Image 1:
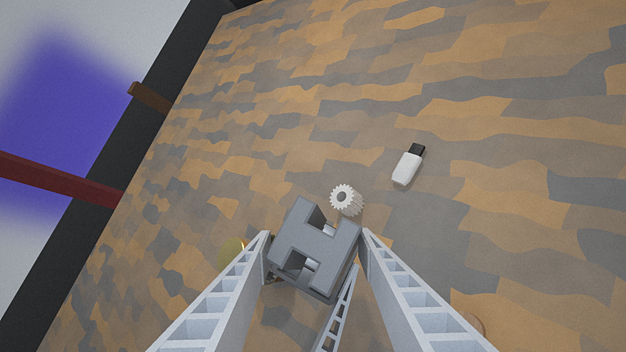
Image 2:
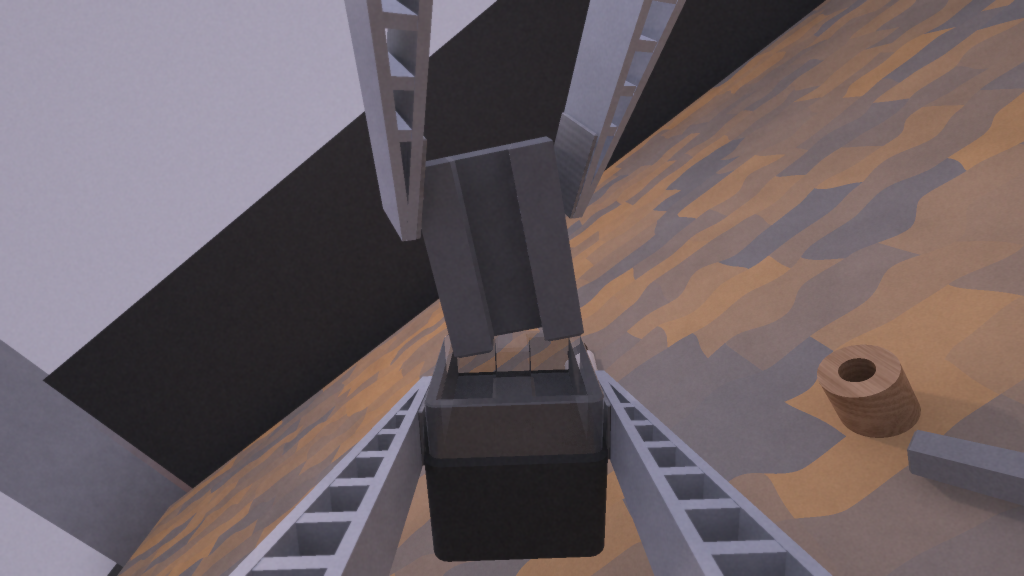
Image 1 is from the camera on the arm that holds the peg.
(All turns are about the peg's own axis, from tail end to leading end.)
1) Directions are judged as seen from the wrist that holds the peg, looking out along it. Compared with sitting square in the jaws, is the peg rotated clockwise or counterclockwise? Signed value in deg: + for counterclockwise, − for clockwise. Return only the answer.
-30

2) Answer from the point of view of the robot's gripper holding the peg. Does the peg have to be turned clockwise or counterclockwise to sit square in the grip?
counterclockwise
